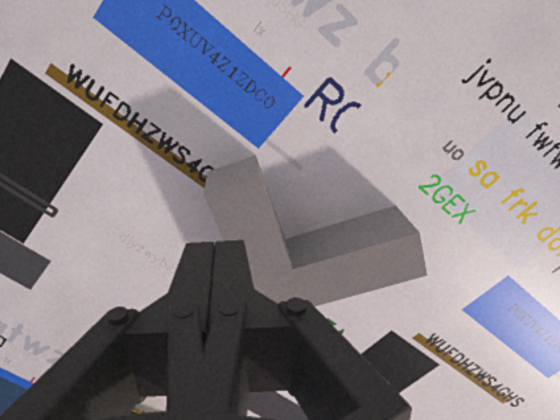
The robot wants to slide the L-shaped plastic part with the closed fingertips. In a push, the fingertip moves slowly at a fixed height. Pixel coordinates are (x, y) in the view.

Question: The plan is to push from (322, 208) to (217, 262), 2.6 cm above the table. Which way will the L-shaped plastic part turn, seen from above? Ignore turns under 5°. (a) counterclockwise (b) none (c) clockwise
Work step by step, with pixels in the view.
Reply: In the view, it goes mostly left.
The center of mass is at (299, 247). Projected to the push's height, it's at (302, 256).
The push's line passes above the center of mass.
Pushing left, above the center of mass, turns it counterclockwise.
Answer: a
